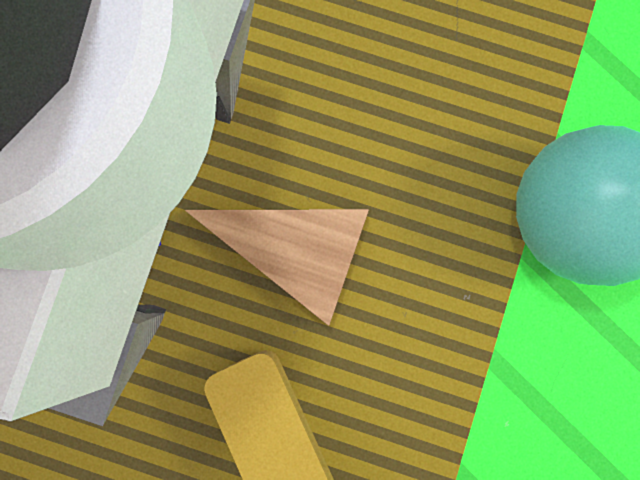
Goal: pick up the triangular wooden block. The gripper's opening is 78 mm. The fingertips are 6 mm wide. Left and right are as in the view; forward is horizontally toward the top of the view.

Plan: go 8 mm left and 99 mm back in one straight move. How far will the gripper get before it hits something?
About 37 mm
